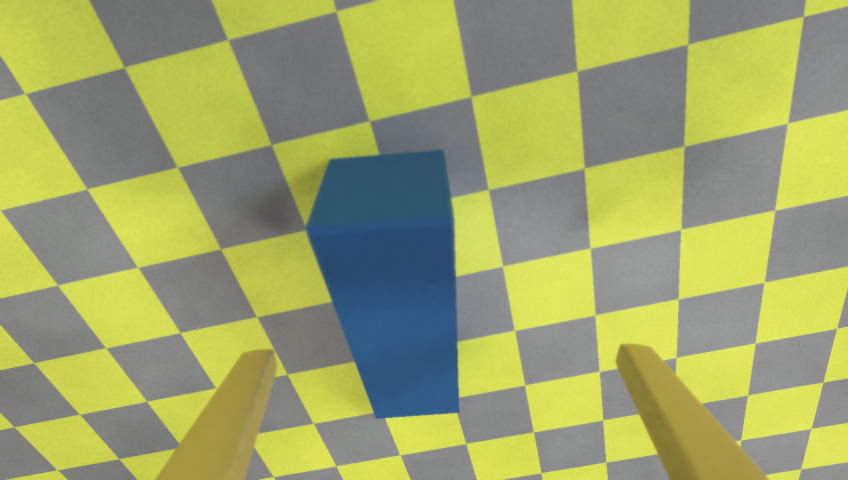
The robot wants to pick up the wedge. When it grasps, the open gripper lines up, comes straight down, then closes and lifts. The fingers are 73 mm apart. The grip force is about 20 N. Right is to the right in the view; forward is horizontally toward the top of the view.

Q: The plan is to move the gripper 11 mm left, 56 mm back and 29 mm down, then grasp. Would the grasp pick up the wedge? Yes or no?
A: No
